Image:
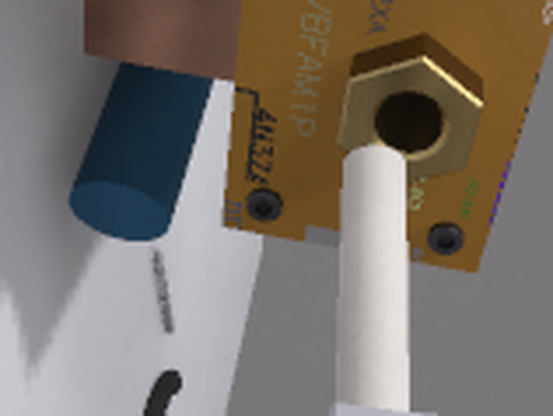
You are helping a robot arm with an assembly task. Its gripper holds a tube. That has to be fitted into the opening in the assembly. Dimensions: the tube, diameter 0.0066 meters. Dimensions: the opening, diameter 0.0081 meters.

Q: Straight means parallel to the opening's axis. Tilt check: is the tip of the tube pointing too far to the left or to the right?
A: left
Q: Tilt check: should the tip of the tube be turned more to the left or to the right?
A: right
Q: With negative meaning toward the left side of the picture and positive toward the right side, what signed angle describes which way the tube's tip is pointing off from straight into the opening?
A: -5°
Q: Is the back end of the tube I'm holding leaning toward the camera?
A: No.
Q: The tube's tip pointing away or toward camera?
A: toward
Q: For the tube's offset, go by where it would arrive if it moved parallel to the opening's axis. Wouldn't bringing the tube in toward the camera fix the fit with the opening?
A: No
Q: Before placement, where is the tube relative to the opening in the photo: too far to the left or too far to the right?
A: It's too far to the left.
